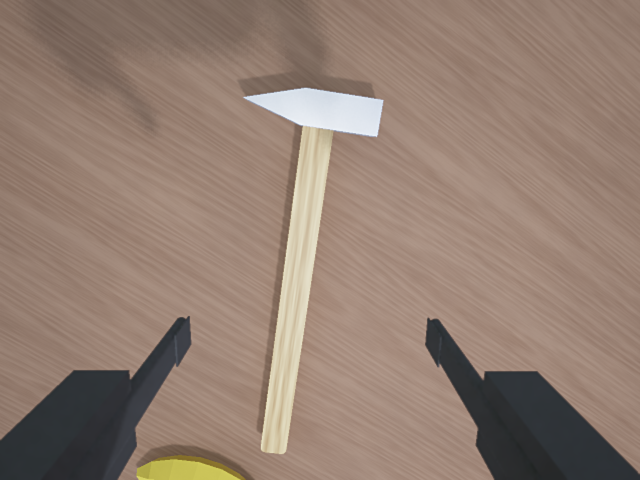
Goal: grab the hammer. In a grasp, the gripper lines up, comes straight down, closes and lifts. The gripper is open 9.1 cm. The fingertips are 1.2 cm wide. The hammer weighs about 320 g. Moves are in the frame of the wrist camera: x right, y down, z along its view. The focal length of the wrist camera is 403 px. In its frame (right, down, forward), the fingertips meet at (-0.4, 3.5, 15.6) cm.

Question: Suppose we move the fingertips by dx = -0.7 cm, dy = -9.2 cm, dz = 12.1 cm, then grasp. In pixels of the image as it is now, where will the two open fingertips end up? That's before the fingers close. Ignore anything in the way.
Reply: (236, 156) and (369, 158)

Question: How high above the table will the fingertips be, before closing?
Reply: 0.8 cm

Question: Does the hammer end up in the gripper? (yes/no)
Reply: yes
